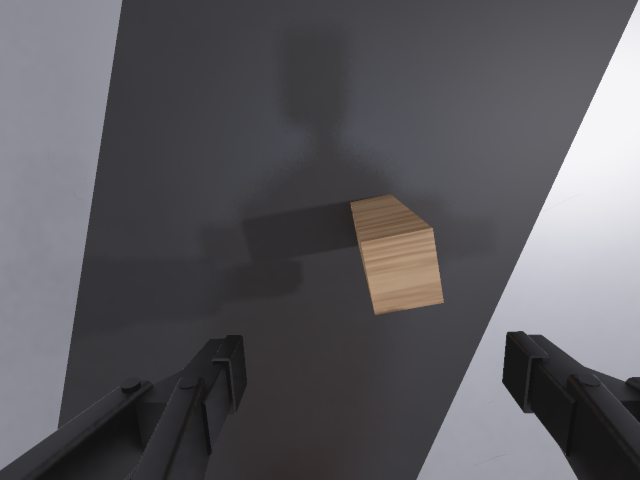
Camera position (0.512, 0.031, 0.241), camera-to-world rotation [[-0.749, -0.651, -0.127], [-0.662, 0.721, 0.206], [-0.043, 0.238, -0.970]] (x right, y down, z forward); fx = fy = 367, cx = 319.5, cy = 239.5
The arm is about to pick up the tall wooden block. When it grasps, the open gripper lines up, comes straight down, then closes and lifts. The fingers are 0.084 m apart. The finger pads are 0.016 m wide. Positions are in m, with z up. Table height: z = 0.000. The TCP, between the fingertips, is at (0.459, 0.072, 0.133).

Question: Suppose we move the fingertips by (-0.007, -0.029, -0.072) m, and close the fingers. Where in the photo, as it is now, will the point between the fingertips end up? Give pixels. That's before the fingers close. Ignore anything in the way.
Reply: (409, 251)

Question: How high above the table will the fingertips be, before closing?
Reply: 0.062 m

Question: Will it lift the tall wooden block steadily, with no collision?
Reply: Yes.

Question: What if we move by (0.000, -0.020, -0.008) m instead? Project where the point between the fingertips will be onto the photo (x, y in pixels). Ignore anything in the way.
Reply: (409, 307)

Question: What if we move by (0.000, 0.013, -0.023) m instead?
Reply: (343, 348)

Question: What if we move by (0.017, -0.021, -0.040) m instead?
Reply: (367, 248)

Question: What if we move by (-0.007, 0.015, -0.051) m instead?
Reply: (350, 329)

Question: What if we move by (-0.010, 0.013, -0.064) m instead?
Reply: (357, 317)

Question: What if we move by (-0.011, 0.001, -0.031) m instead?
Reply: (384, 334)

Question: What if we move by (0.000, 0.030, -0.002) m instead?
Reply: (311, 411)

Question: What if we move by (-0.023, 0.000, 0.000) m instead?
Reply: (422, 400)
